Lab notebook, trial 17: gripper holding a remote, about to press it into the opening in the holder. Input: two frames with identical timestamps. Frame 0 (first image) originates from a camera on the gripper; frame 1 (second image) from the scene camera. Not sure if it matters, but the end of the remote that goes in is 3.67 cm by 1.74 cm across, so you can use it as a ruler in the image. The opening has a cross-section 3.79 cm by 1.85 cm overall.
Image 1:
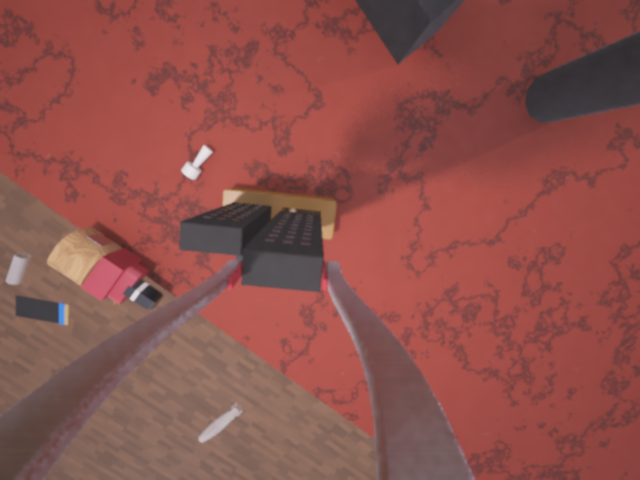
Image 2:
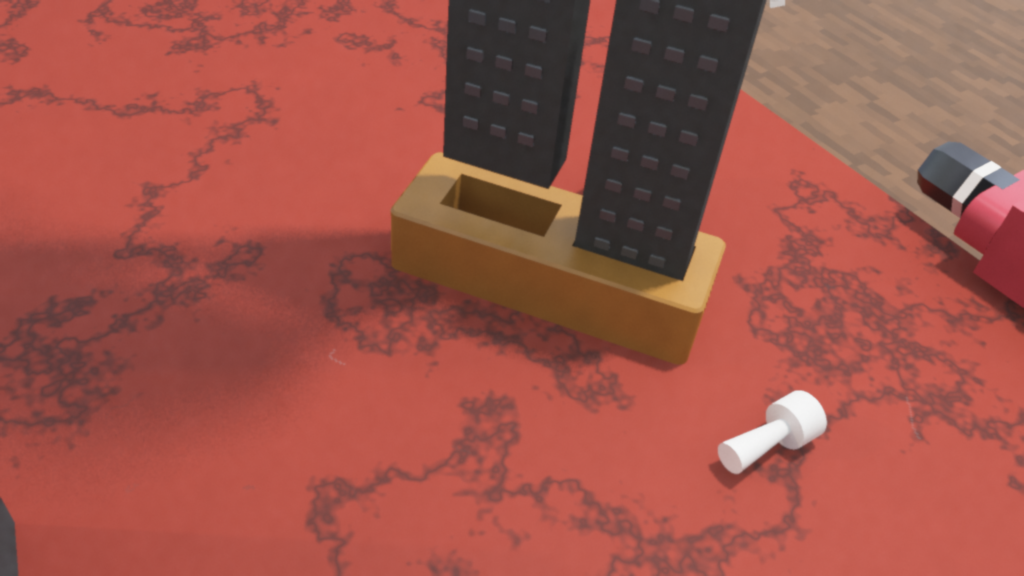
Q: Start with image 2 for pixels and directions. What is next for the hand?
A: It's lined up and straight, so slide it straight in.
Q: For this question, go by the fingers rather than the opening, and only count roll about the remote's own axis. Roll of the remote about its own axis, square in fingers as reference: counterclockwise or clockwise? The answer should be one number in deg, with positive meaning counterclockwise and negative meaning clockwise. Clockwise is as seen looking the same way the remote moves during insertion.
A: -5
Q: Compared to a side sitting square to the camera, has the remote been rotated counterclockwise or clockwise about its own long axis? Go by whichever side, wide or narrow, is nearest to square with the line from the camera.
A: clockwise
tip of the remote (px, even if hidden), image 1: (299, 221)
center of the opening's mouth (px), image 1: (300, 218)
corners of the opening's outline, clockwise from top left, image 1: (281, 207), (321, 211), (319, 229), (280, 226)
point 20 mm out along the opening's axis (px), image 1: (299, 222)
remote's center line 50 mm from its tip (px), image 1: (295, 233)
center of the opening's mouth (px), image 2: (501, 204)
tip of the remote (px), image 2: (504, 159)
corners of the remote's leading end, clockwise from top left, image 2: (465, 131), (563, 161), (547, 189), (445, 157)
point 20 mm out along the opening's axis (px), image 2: (505, 157)
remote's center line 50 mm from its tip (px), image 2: (518, 21)
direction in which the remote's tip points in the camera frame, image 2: [-0.08, 0.71, 0.70]
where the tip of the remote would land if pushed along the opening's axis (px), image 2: (500, 204)
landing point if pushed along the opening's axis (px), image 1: (300, 218)
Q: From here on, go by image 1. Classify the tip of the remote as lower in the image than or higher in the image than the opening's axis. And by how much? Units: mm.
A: 0.0 mm
